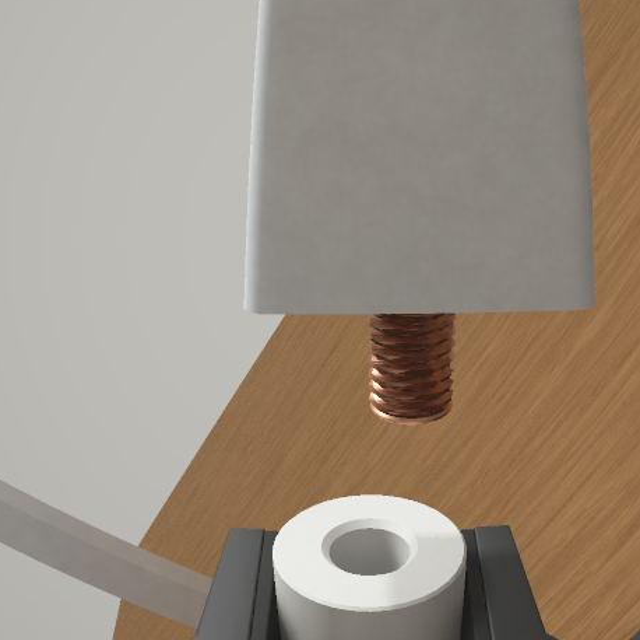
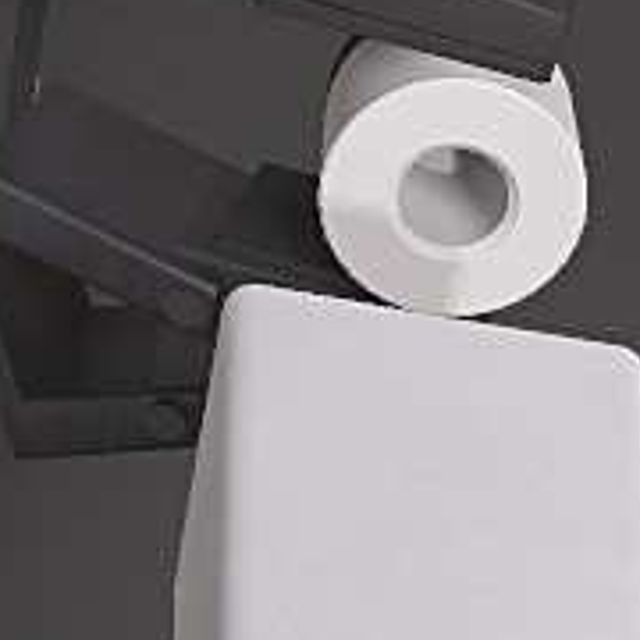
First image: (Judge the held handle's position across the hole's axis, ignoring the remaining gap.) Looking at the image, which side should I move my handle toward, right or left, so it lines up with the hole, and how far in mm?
Left, 5 mm
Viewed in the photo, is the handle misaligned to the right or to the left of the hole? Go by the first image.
Right
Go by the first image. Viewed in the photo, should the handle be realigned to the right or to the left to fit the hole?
Left
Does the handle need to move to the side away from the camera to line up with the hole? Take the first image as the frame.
Yes
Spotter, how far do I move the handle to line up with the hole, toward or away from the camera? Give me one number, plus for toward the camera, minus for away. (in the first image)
-4 mm
